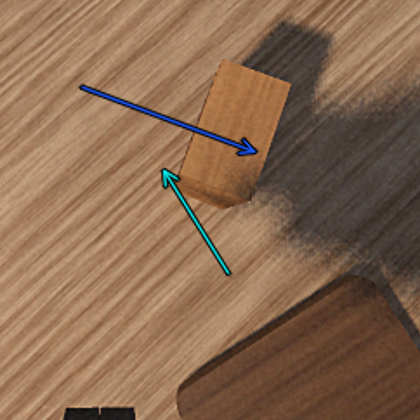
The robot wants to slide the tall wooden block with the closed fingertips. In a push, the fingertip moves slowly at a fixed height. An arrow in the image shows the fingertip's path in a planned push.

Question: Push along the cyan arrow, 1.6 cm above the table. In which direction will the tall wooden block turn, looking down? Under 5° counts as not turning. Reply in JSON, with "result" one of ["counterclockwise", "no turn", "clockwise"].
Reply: {"result": "clockwise"}
